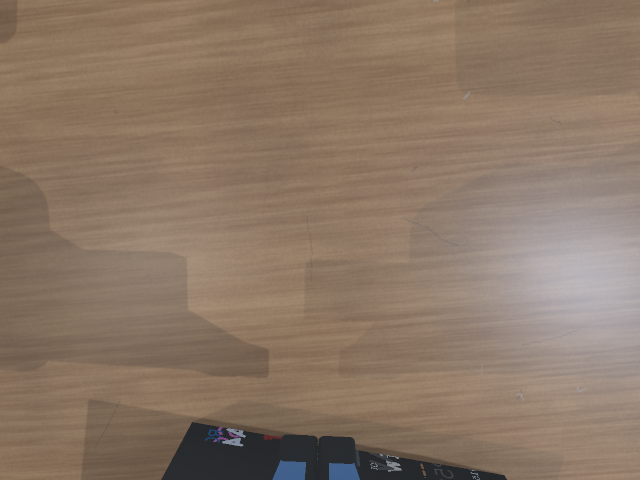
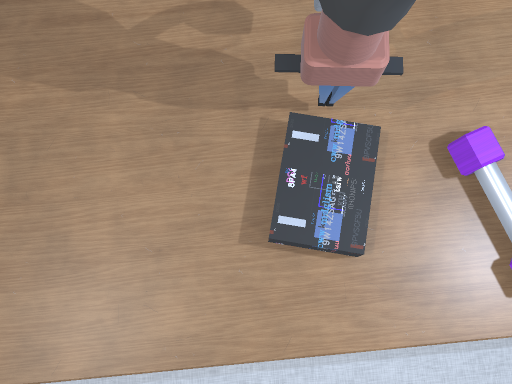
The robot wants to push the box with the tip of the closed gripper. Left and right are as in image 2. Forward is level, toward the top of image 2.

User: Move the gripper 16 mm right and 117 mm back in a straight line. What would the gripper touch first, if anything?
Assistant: The box
